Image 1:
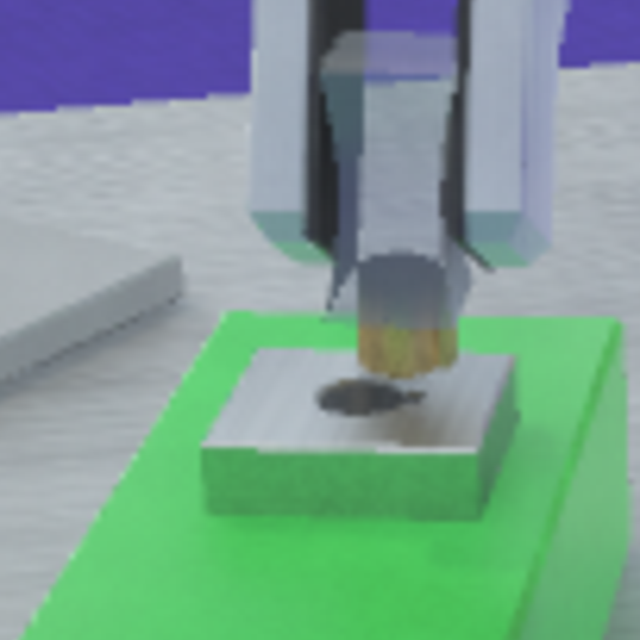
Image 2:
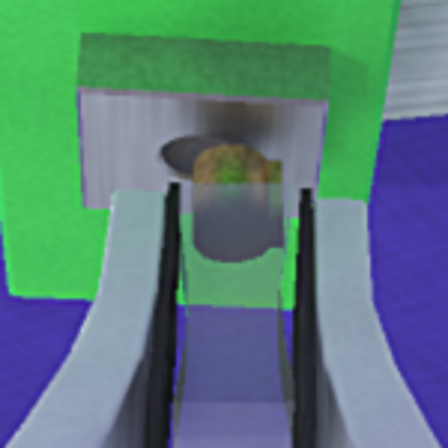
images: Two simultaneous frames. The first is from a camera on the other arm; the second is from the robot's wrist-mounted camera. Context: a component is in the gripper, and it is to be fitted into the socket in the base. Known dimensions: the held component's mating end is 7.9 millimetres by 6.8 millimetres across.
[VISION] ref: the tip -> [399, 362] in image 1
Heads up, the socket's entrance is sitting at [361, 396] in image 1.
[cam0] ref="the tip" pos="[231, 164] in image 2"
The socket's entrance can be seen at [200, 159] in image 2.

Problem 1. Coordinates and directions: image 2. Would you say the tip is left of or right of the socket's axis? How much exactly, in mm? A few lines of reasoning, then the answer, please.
Tip at [231, 164], socket at [200, 159]
Gap along the axis ≈ 2.0 mm
Pushed straight in, it lands at [231, 145]
Its miss has a component of 30.7 px right
Scale that way ≈ 11.06 px/mm
Offset = 30.7 / 11.06 = 2.8 mm
Answer: right, 2.8 mm

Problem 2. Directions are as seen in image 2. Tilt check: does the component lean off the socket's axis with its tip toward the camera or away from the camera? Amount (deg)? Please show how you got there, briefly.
If it were straight, the component would be seen about 57° from end-on
It's seen about 57° from end-on
Its back end leans 57 - 57 = 0°
Answer: 0 degrees

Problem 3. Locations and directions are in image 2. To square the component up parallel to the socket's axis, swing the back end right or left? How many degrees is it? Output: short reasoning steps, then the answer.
Tip at [231, 164]
20 mm back along its center line: [234, 362]
If it were straight, that would be at [222, 361]
The difference has a component of 11.6 px right
At about 11.74 px/mm, that's 11.6 / 11.74 = 1.0 mm
Its back end leans asin(1.0 / 20) = 3° that way, so its tip points left
Answer: left, 3 degrees

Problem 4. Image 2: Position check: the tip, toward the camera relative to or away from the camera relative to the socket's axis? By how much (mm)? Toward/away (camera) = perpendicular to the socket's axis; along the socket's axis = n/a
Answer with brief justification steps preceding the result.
Image 2: tip at [231, 164], socket at [200, 159]
Image 1: tip at [399, 362], socket at [361, 396]
Let g be the gap along the axis, d the offset away from image 2's camera, and s the offset to the right in image 2
s ≈ 2.8 mm
In image 2 it looks 0.3 mm out along the axis: 0.84 g + 0.54 d = 0.3
In image 1 it looks 2.5 mm out along the axis: 0.92 g - 0.38 d - 0.09 s = 2.5
Solving: g = 2.0 mm, d = -2.5 mm
Answer: toward, 2.5 mm
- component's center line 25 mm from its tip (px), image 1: [397, 67]
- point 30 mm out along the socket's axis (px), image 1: [337, 39]
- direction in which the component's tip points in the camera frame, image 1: [0.02, 0.91, 0.42]
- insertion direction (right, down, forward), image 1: [0.06, 0.91, 0.41]
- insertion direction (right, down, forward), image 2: [0.01, -0.87, 0.49]
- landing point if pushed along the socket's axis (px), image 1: [401, 384]
